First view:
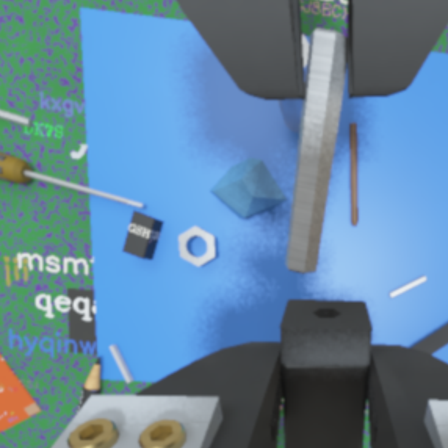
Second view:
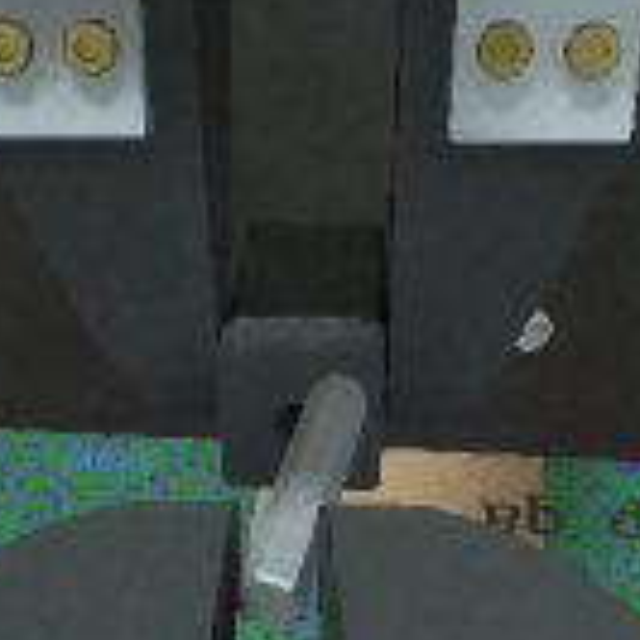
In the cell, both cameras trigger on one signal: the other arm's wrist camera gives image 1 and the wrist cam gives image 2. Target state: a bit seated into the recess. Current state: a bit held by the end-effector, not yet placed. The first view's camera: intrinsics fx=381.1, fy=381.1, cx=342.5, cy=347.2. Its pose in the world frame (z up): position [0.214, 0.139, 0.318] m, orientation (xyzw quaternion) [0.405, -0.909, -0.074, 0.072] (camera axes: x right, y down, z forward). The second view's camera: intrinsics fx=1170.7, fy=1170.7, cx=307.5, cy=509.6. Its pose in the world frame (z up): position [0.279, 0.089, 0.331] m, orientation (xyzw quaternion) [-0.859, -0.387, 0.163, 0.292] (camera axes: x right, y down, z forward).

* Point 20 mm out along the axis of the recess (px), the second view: (288, 533)
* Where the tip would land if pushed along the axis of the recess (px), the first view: (301, 333)

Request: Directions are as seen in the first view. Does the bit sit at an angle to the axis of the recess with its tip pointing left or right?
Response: Left
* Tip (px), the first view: (300, 269)

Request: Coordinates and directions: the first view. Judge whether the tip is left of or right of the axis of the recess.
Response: Left

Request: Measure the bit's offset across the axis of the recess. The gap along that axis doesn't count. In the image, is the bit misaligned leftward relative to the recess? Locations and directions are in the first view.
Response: Yes

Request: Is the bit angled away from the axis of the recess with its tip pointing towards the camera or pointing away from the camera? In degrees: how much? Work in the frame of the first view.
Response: 2° away

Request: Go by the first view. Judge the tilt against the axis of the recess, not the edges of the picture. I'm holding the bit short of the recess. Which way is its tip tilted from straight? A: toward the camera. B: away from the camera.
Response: B

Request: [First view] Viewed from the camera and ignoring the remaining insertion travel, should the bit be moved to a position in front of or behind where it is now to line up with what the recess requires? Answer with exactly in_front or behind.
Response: behind
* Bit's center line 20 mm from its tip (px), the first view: (317, 140)
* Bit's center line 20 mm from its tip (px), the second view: (300, 510)
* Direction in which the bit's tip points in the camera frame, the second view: [0.19, -0.56, 0.81]
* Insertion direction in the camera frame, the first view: [-0.04, 0.90, 0.44]
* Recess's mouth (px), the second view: (300, 425)
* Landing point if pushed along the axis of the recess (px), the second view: (343, 337)

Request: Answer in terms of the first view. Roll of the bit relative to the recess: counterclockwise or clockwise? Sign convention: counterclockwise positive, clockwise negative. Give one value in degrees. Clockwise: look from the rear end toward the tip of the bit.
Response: -15
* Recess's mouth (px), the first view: (326, 313)
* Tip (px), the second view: (339, 396)
